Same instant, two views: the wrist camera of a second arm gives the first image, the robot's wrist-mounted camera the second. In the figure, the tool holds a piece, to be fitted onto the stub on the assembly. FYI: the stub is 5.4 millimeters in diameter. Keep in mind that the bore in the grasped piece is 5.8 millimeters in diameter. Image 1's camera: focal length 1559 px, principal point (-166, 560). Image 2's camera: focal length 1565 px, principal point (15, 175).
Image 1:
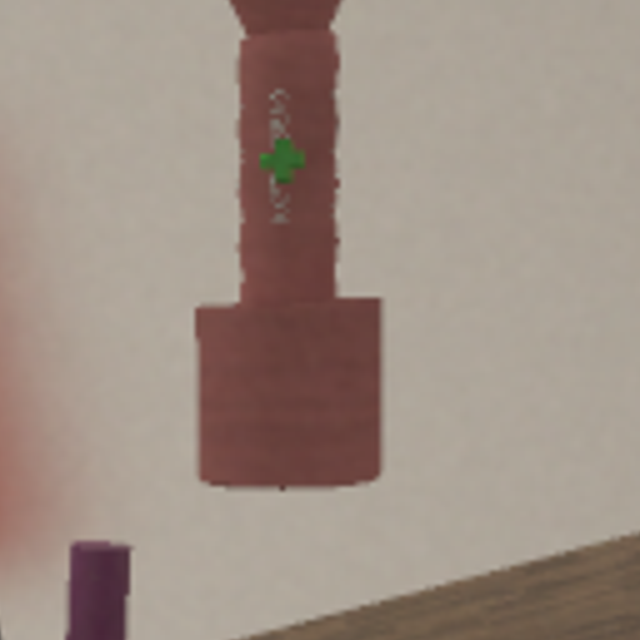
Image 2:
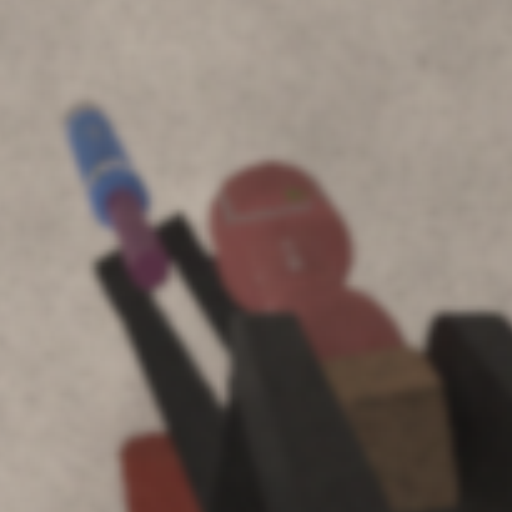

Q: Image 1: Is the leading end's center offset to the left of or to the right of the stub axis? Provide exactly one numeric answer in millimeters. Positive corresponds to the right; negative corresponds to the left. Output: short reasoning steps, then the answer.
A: Leading end at (288, 478), stub at (100, 545)
Gap along the axis ≈ 6.6 mm
Pushed straight on, it lands at (283, 550)
Its miss has a component of 182.4 px to the right
Scale that way ≈ 11.41 px/mm
Offset = 182.4 / 11.41 = 16.0 mm
Final answer: +16.0

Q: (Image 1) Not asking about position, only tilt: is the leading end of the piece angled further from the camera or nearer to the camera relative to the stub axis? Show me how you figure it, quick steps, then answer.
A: If it were straight, the piece would be seen about 85° from end-on
It's seen about 82° from end-on
Its rear end leans 85 - 82 = 3° nearer to the camera, so its leading end points further from the camera
Final answer: further
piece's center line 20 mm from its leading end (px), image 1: (288, 251)
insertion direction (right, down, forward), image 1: [-0.03, 0.99, 0.15]
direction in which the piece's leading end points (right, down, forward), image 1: [0.05, 0.98, 0.17]
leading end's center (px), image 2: (269, 221)
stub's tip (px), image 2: (151, 270)
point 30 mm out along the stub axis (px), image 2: (179, 331)
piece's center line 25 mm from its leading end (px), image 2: (297, 279)
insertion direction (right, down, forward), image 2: [-0.02, -0.17, 0.98]
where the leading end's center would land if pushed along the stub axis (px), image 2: (260, 211)
